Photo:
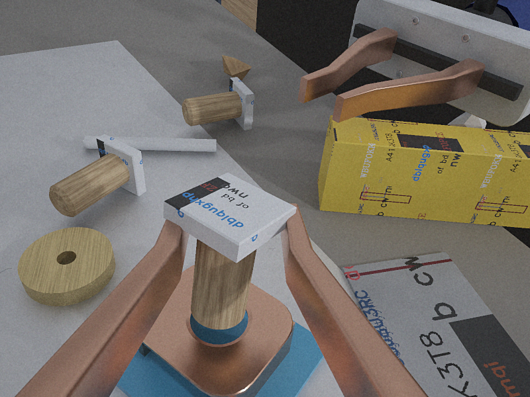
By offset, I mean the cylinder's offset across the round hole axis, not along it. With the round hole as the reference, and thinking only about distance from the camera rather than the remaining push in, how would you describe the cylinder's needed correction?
Further from the camera

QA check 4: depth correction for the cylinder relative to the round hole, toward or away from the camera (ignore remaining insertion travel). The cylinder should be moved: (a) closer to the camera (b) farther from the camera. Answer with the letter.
b

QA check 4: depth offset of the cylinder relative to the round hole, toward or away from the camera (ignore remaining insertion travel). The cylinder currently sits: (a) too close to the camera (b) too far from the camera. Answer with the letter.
a

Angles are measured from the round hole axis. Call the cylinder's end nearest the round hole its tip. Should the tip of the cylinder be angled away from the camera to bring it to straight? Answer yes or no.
yes

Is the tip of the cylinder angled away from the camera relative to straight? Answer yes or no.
no

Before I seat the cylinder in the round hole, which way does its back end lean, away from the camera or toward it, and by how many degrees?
Away from the camera, by 9 degrees.

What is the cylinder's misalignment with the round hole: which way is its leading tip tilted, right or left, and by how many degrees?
Left, 5 degrees

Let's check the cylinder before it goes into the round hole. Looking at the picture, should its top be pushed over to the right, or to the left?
Left
